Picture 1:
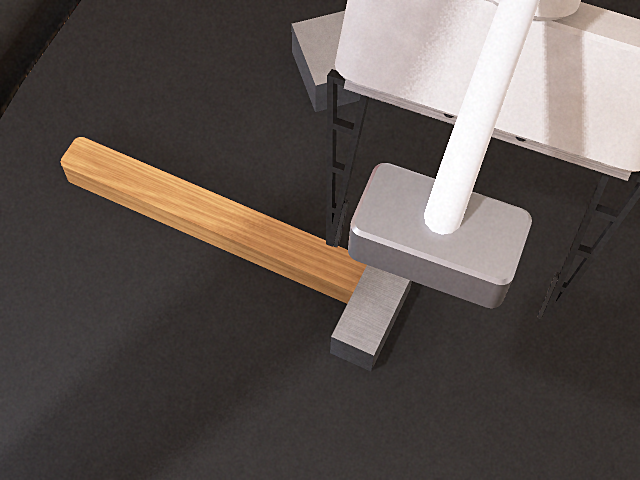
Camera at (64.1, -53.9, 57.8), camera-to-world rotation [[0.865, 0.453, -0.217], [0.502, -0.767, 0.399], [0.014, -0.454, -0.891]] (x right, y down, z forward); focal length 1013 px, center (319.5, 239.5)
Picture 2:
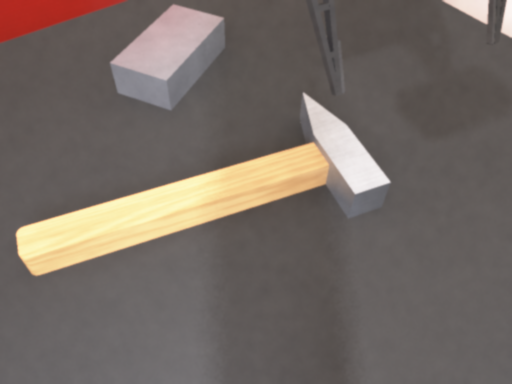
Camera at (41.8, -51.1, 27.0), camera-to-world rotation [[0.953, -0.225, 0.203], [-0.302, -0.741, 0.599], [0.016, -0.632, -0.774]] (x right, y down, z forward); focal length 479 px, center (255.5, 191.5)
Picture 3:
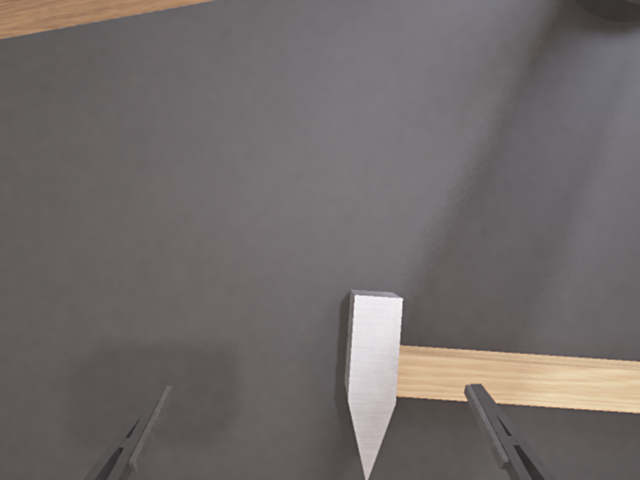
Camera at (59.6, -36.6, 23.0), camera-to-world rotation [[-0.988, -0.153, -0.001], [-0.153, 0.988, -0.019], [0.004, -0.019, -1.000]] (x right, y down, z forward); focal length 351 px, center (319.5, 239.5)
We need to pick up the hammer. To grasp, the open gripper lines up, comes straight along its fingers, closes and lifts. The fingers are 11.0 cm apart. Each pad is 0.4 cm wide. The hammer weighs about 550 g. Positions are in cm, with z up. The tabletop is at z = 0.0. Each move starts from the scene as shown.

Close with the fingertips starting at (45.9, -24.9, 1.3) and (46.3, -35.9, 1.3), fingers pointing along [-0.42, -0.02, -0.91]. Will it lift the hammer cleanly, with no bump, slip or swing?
No.

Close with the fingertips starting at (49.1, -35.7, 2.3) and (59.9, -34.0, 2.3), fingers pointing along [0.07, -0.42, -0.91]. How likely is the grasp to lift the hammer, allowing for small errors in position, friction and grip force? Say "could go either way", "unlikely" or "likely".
unlikely
